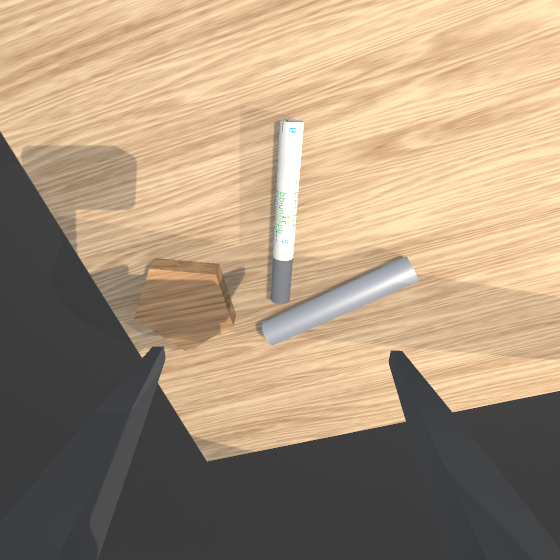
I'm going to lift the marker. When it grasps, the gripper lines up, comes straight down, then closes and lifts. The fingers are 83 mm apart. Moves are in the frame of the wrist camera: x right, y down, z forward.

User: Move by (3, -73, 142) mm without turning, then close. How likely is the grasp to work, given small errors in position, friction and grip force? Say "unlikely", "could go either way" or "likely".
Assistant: could go either way

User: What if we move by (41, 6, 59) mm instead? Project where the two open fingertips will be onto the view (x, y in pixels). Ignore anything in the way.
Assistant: (276, 342) and (436, 345)

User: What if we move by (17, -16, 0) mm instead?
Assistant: (210, 309) and (435, 313)

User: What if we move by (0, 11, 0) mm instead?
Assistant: (164, 382) and (389, 386)

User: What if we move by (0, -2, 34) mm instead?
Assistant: (186, 334) and (368, 337)

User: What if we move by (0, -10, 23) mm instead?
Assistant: (180, 317) and (374, 320)

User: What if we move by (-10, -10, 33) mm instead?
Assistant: (164, 315) and (347, 318)

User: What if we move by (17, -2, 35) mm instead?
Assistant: (225, 333) and (405, 337)
